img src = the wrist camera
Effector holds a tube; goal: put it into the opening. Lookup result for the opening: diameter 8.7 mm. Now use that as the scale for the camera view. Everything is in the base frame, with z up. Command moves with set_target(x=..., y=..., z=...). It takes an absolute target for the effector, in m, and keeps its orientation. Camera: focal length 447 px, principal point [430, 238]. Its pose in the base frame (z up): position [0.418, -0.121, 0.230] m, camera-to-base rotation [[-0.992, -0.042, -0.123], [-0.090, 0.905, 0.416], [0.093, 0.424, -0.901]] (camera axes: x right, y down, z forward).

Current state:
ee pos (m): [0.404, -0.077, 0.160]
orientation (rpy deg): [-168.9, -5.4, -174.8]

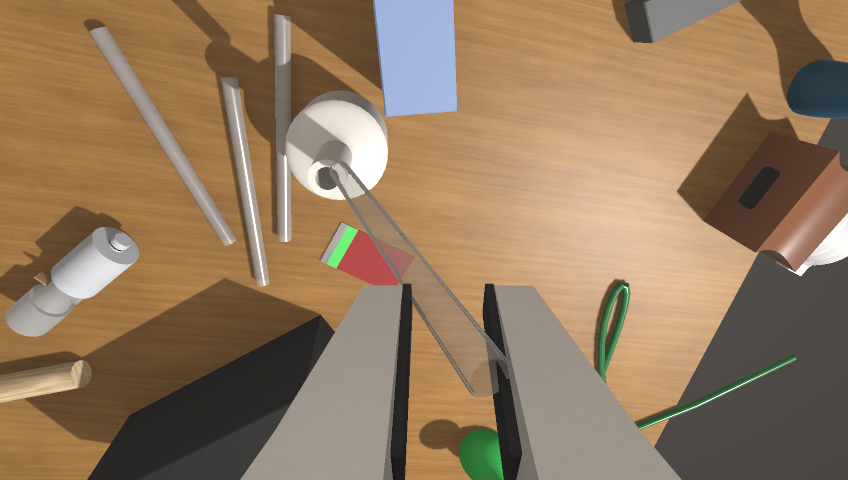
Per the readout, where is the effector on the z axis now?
0.160 m
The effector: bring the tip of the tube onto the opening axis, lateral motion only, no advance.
set_target(x=0.409, y=-0.072, z=0.160)
